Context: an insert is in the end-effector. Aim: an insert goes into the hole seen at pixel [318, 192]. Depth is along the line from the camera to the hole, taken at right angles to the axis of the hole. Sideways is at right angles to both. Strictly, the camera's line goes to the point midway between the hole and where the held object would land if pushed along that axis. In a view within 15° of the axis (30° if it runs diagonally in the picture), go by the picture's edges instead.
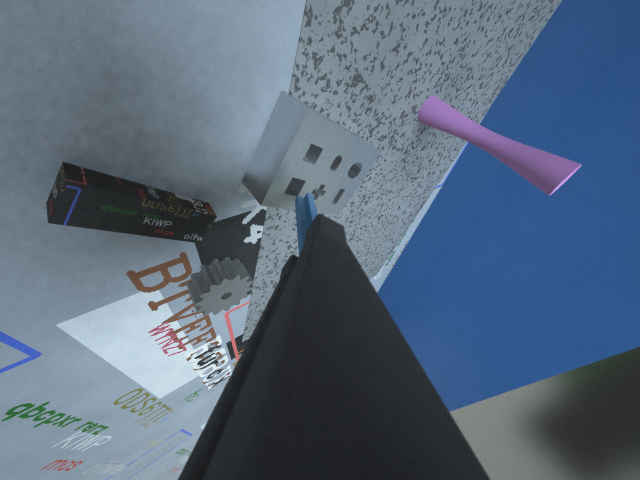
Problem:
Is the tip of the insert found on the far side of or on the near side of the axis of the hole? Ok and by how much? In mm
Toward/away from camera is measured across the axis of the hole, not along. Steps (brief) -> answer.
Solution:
Leading end at (305, 201), hole at (318, 192)
Gap along the axis ≈ 12.1 mm
Pushed straight in, it lands at (292, 188)
Its miss has a component of 21.0 px to the near side
Scale that way ≈ 1.13 px/mm
Offset = 21.0 / 1.13 = 18.6 mm
Final answer: 18.6 mm to the near side
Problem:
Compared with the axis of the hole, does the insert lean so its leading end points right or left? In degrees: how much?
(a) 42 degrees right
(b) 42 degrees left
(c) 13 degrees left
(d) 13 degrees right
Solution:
d
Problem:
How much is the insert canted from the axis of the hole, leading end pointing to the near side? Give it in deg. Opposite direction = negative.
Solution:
-31
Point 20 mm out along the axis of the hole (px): (339, 212)
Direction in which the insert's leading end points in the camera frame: [-0.11, -0.56, 0.82]
